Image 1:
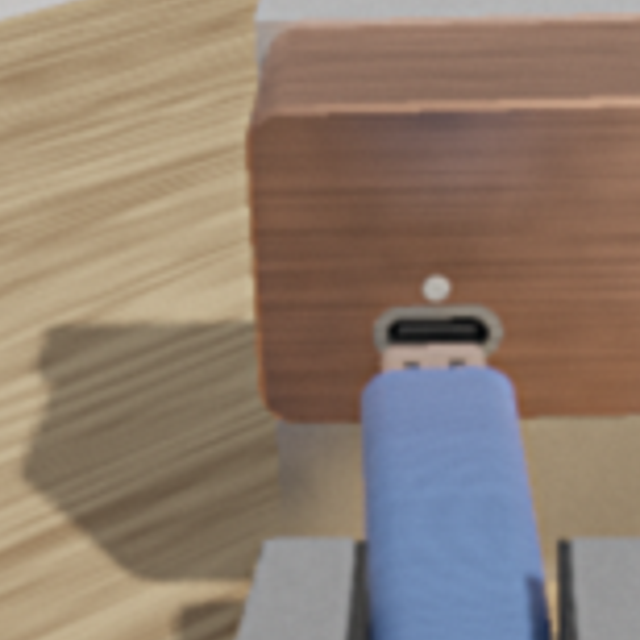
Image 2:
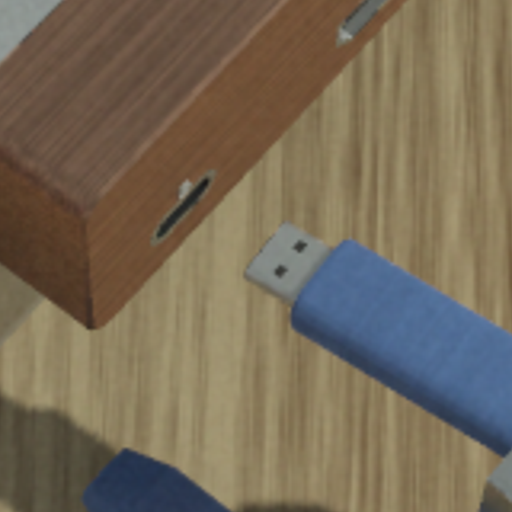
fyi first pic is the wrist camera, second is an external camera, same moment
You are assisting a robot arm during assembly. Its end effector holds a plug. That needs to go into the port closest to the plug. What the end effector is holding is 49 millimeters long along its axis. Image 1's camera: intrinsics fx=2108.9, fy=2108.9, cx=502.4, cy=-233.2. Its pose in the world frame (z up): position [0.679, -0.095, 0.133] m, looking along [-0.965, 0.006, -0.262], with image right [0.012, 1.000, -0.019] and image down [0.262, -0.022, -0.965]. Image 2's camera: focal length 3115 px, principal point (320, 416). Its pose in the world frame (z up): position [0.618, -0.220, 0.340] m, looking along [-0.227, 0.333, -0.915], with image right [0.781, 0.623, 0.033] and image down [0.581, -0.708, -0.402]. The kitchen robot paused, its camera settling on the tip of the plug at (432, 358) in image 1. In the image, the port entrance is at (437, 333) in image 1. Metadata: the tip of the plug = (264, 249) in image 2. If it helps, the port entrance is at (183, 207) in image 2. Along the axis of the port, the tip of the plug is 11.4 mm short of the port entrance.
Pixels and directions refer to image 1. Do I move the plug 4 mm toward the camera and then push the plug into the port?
No. That move goes the wrong way. Swing the plug's rear end 4° left and 3° away from the camera, pivoting on its tip. Shift the plug 4 mm away from the camera. Then slide it straight in.
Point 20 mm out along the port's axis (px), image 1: (433, 468)
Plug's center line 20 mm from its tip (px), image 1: (446, 493)
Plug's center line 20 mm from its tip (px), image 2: (420, 343)
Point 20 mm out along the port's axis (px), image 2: (326, 312)
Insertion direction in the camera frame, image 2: [-0.78, -0.58, 0.23]
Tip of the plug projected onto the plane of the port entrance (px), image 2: (182, 188)
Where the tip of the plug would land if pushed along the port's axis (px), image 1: (435, 287)
